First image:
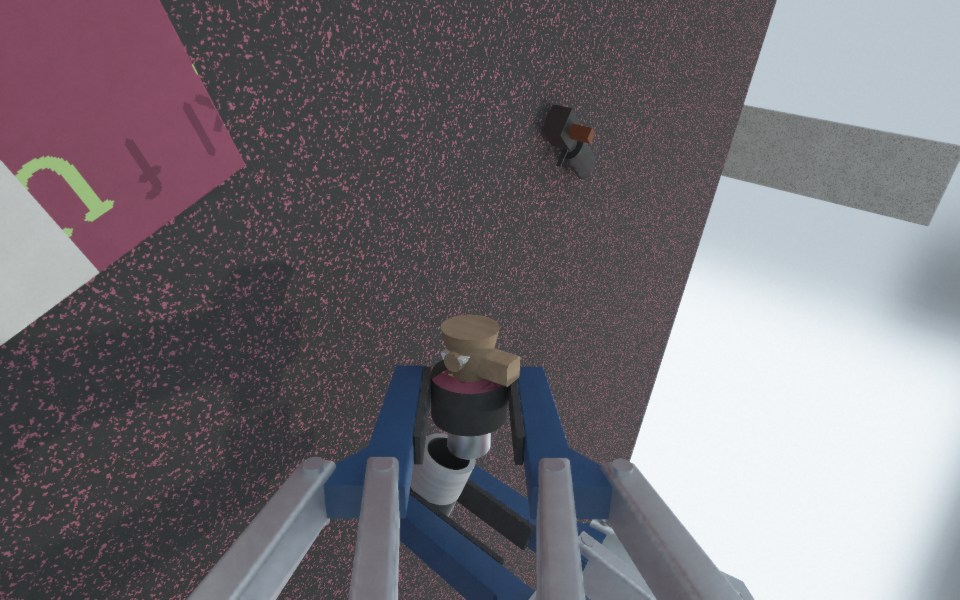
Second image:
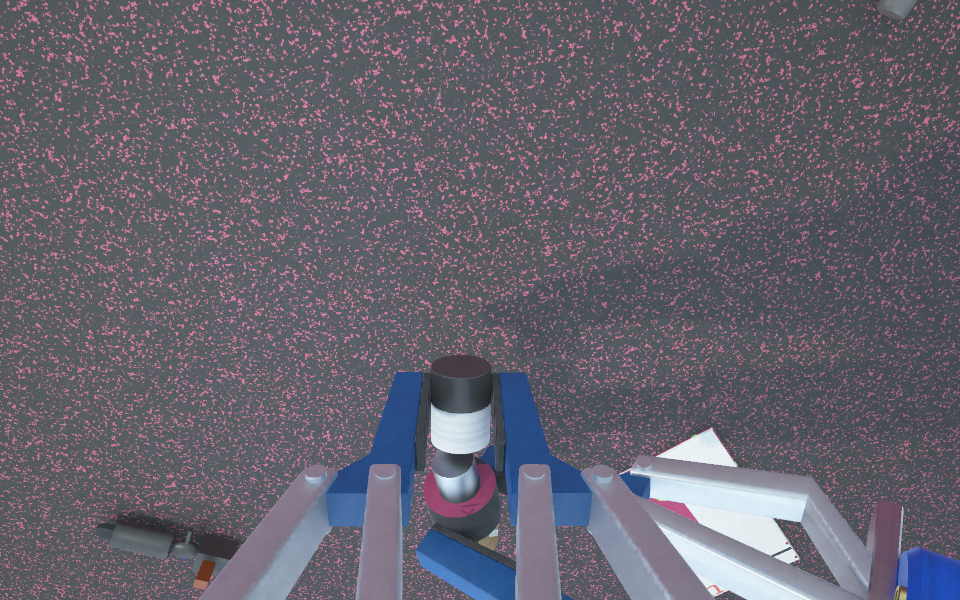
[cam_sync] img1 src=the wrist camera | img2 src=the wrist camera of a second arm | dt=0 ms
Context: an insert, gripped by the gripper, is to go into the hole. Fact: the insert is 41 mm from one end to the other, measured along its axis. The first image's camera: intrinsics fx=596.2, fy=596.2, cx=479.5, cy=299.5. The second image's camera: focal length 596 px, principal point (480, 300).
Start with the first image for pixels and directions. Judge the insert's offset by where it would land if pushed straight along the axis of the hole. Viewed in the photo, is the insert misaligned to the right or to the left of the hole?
Right
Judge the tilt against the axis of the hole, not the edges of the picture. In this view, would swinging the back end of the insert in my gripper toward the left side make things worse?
Yes
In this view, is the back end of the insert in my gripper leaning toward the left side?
Yes
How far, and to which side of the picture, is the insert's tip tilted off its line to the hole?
21° to the right
